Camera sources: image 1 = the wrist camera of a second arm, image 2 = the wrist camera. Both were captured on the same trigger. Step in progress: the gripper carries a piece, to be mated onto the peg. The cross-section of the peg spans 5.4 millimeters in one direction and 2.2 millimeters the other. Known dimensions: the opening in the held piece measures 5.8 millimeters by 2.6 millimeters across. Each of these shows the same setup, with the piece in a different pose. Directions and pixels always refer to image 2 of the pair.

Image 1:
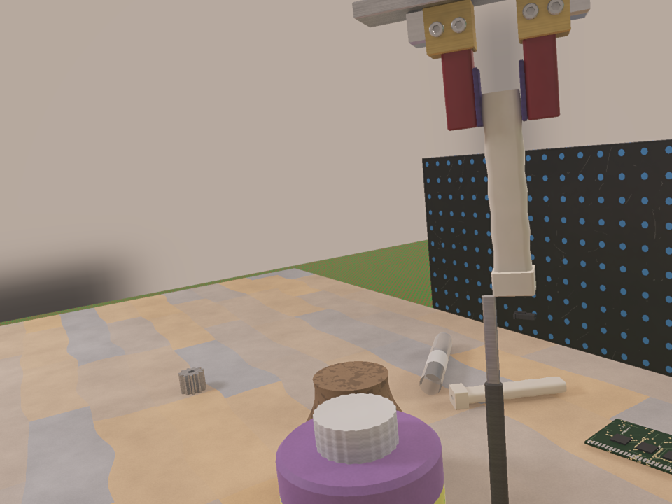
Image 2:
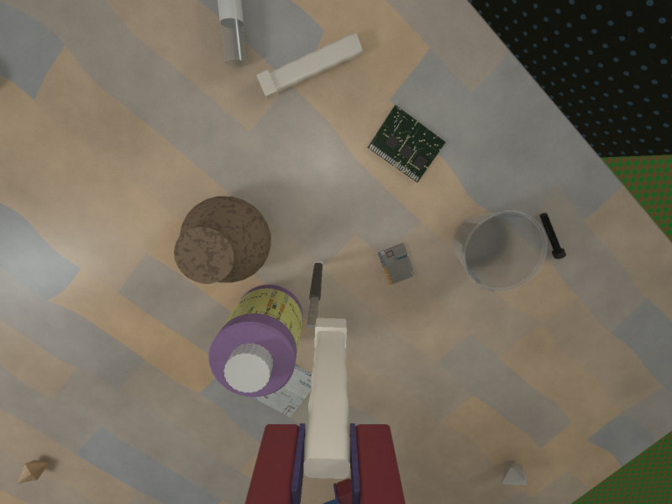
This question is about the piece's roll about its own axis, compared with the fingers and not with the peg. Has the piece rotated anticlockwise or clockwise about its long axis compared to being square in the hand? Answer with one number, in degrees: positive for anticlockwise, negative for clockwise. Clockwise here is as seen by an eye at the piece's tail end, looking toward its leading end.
-2
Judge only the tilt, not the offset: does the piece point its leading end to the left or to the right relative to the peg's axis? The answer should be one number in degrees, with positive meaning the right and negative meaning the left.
+1
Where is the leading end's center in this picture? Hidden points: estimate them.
(330, 328)
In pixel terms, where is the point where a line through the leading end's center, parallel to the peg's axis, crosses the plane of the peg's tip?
(330, 327)

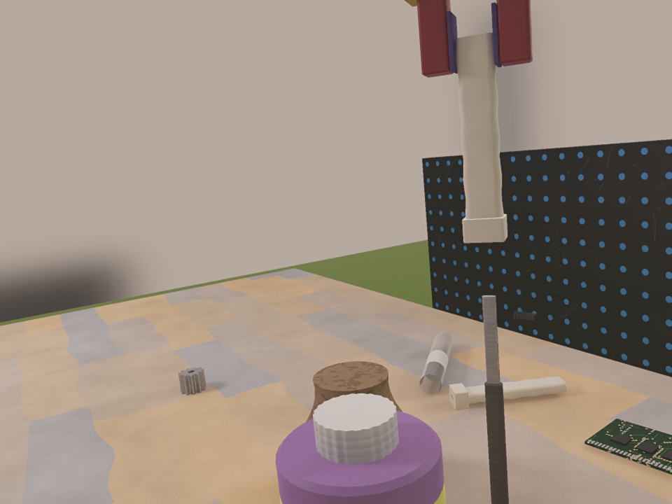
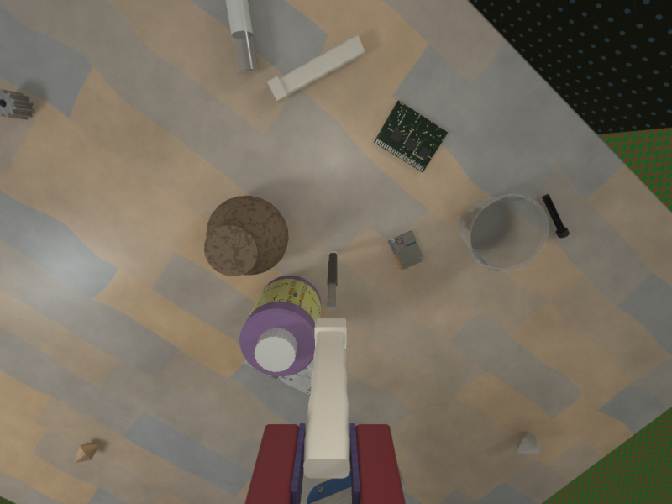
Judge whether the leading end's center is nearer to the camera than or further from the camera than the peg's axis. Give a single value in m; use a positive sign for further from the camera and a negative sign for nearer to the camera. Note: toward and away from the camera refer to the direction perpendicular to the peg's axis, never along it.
0.0000
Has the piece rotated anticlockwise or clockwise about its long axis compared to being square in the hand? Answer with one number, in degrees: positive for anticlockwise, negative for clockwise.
0
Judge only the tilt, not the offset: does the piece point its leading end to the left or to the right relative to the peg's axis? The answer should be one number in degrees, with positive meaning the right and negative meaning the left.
0
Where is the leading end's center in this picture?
(330, 328)
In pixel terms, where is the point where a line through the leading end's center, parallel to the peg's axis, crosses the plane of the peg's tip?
(331, 308)

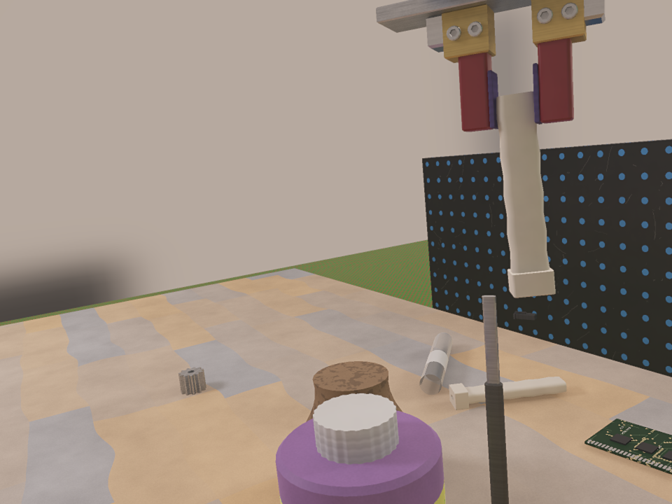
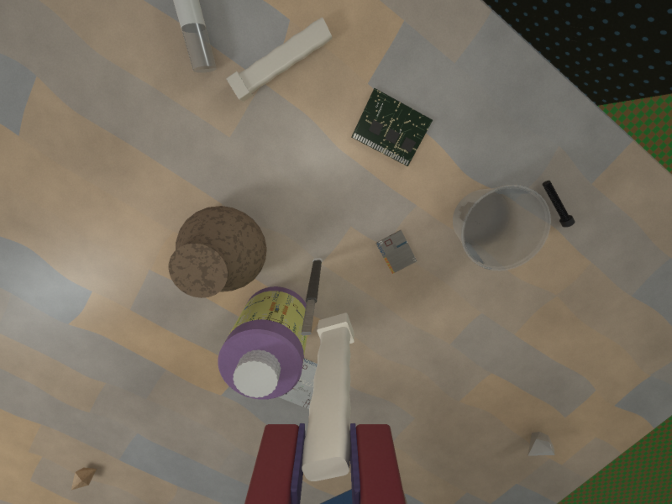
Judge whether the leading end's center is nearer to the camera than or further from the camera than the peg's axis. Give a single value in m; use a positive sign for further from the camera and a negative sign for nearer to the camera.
-0.0060
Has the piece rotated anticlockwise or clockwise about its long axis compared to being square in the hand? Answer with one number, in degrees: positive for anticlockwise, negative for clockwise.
+19
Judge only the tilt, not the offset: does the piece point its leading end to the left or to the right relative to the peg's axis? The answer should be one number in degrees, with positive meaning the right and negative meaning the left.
+3
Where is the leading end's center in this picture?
(336, 326)
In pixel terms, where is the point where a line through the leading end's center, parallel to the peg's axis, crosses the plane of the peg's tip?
(336, 325)

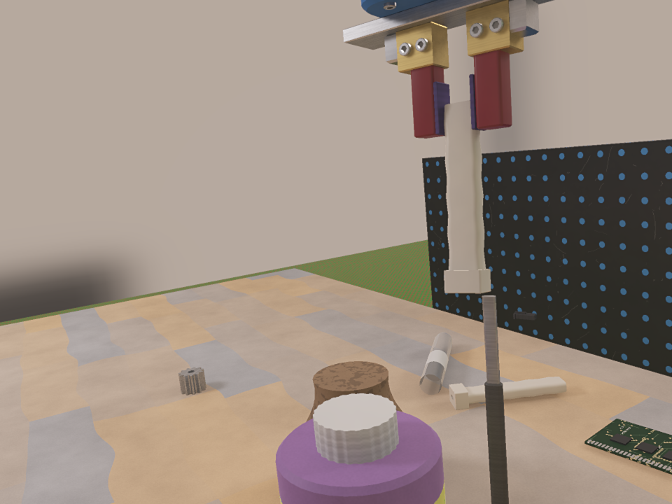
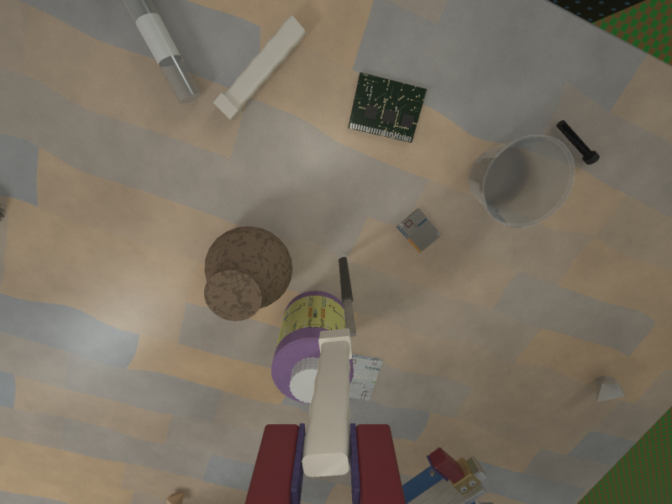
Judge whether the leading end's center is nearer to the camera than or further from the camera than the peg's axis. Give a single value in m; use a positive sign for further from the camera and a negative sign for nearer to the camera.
+0.0013
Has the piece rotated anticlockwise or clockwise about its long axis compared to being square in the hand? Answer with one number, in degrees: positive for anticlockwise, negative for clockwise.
+7
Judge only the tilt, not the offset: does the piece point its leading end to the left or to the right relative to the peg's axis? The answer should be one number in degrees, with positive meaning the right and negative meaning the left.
+3
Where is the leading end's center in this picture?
(336, 340)
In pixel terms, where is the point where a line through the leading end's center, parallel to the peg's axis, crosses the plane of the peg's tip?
(336, 338)

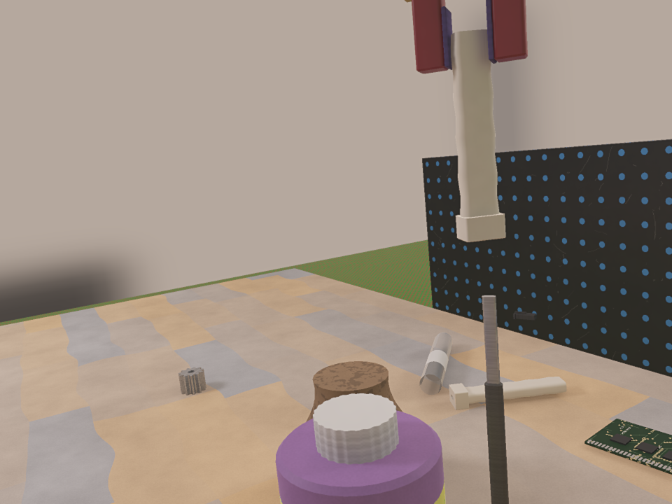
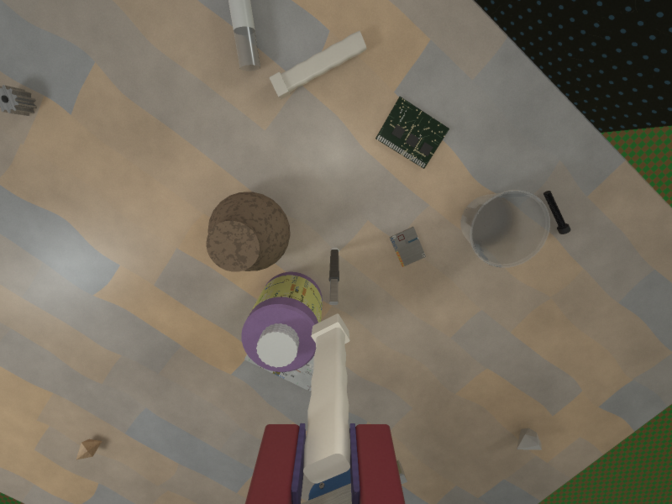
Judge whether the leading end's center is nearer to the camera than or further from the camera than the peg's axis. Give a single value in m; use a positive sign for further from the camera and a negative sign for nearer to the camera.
+0.0029
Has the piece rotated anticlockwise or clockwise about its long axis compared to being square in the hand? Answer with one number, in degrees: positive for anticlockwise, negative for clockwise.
+29
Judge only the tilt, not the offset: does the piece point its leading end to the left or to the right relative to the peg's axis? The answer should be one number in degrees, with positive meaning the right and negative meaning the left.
0
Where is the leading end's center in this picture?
(330, 328)
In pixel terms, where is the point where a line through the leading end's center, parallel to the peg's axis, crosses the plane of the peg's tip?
(331, 307)

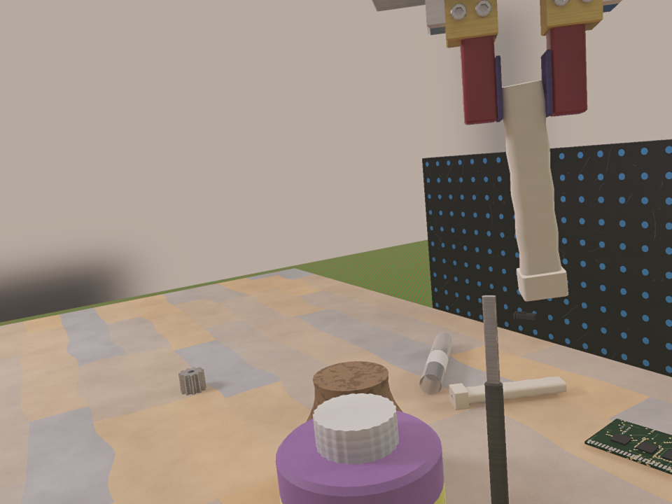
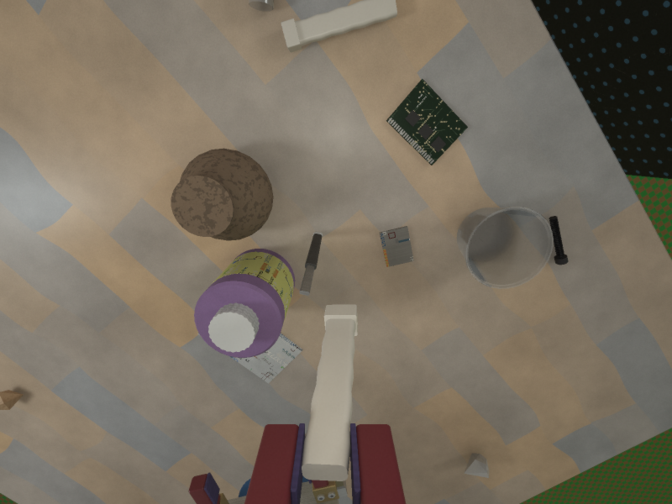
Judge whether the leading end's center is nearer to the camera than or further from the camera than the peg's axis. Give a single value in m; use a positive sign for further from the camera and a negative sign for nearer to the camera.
+0.0086
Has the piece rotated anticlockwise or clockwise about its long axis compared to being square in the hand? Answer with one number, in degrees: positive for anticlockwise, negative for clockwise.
+4
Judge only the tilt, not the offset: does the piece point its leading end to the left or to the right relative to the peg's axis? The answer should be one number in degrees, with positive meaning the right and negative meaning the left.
+4
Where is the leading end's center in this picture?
(342, 314)
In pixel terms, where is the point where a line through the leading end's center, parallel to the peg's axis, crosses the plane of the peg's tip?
(341, 311)
